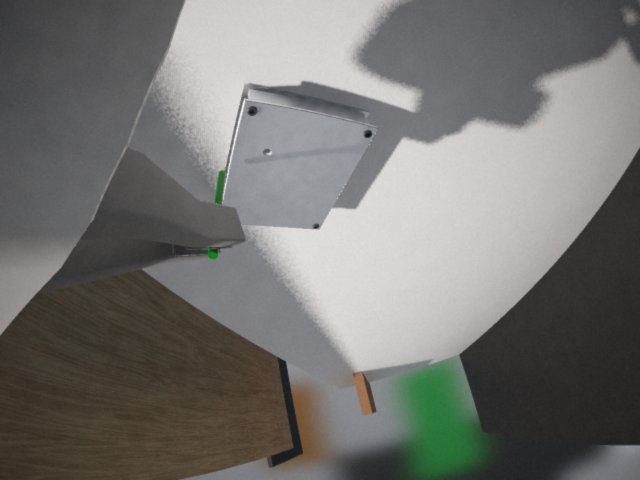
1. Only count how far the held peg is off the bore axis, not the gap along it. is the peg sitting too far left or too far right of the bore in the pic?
too far left
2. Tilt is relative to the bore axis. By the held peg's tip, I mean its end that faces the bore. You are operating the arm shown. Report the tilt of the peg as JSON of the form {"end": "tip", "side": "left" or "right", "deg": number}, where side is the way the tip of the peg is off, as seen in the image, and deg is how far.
{"end": "tip", "side": "right", "deg": 3}
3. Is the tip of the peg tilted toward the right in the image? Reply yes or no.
yes
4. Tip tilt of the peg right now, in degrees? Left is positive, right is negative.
-3°
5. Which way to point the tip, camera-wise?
Toward the camera.
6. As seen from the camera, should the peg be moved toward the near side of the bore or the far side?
near
